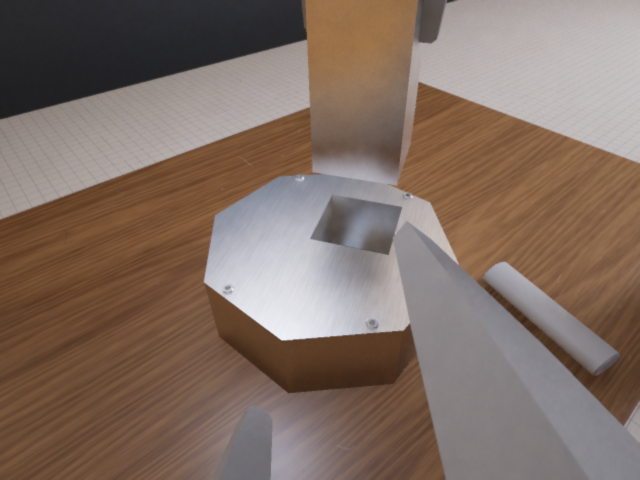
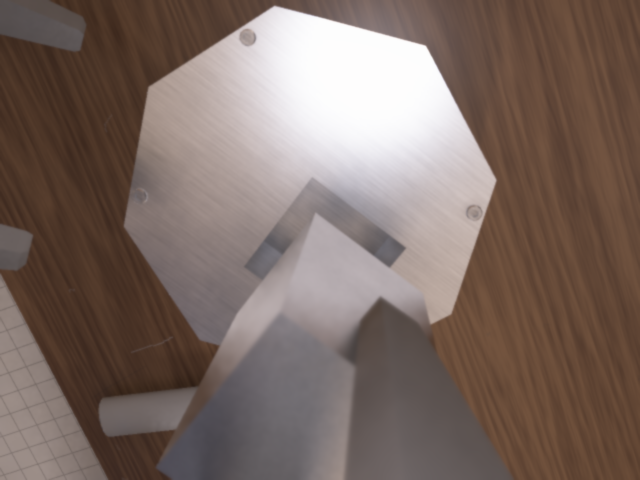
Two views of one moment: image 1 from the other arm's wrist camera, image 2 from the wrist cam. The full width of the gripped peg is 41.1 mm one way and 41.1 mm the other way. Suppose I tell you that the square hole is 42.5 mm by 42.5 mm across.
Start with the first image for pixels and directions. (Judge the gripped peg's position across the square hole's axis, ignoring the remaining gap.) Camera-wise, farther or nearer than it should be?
Farther
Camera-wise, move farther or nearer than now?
Nearer
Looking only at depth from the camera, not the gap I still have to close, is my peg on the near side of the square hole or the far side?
It's on the far side.
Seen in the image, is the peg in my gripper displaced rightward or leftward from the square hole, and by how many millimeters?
Rightward, 1.0 mm
